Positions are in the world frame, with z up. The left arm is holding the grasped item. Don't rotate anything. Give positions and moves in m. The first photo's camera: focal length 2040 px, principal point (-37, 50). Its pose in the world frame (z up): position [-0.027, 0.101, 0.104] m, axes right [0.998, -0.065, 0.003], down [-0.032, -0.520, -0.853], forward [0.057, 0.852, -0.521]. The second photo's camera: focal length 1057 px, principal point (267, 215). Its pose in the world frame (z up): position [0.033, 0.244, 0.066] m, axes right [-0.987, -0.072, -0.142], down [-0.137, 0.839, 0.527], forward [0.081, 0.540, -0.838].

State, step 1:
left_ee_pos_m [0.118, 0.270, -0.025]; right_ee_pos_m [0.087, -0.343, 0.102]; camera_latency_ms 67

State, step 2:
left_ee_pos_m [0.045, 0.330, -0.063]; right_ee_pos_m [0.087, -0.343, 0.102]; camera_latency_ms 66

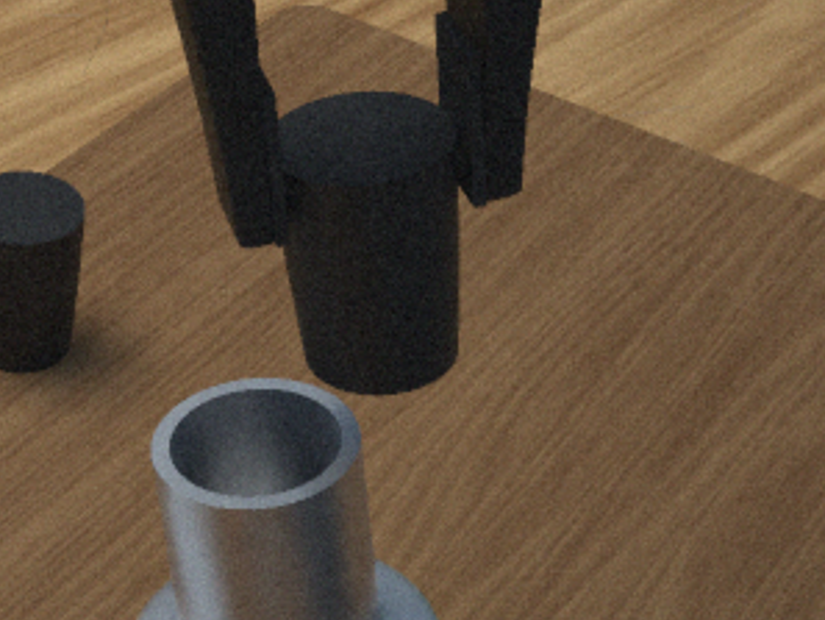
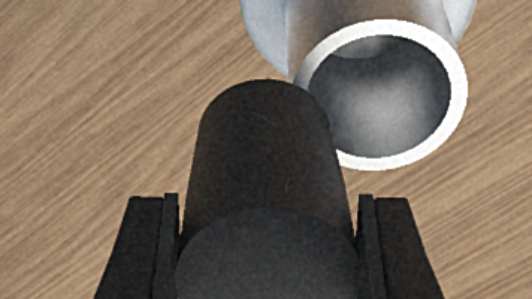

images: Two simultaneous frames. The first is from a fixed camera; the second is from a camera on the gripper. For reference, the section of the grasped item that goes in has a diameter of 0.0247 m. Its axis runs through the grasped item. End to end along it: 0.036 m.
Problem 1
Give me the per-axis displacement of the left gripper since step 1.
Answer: [-0.073, 0.060, -0.038]

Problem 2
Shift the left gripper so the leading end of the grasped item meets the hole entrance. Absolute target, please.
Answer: [0.027, 0.328, -0.078]
